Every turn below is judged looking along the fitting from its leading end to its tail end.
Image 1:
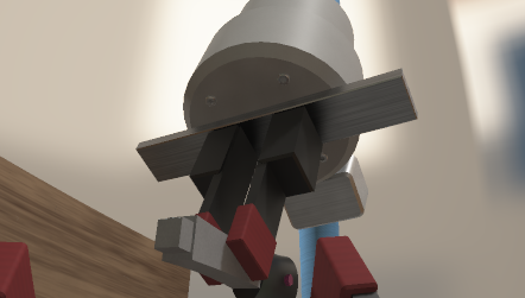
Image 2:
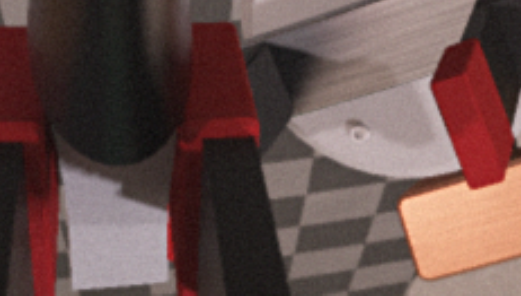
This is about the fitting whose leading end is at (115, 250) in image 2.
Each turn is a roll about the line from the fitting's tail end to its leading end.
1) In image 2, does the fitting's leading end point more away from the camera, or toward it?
Away

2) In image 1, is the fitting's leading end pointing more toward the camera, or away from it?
Toward
